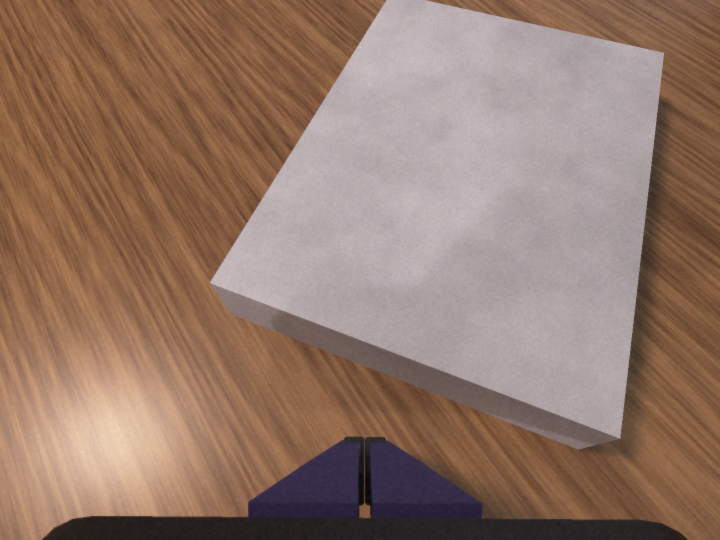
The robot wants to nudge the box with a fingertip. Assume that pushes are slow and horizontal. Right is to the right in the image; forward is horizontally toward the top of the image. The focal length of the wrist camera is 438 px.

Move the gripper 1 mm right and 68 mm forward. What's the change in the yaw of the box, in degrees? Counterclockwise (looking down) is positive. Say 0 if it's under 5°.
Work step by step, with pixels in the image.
The push goes from (364, 450) to (366, 276).
In the image, it goes mostly up.
The center of mass is at (465, 173). Projected to the push's height, it's at (468, 162).
The push's line passes left of the center of mass.
Pushing up, left of the center of mass, turns it clockwise.
Answer: -7

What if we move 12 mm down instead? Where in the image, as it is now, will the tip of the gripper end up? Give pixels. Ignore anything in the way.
(364, 454)

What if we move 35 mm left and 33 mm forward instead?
(273, 356)
